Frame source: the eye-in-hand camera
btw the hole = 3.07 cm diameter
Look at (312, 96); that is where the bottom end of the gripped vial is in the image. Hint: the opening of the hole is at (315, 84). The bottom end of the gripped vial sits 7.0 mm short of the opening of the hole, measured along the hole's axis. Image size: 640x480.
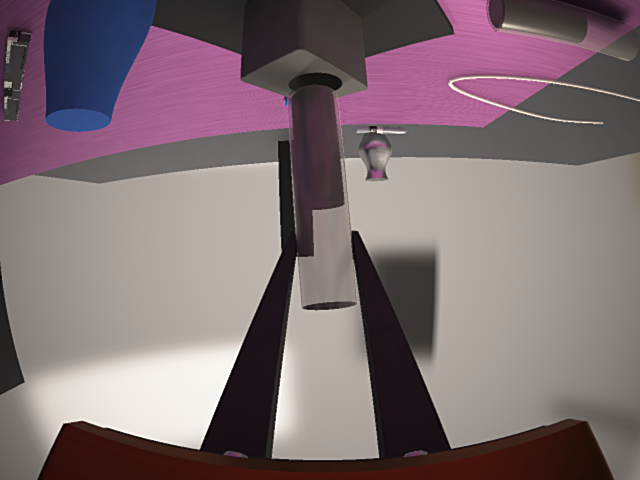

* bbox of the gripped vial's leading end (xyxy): [289, 84, 334, 107]
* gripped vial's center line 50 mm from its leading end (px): (319, 179)
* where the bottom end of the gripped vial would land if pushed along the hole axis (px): (311, 85)

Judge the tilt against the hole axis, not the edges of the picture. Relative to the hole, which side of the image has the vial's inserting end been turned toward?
Left

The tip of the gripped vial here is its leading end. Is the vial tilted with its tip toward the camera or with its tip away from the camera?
It's tilted 7.5° with its tip away from the camera.

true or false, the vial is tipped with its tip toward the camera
false

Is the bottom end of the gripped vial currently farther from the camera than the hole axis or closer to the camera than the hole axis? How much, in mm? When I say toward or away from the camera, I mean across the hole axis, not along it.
farther, 1 mm
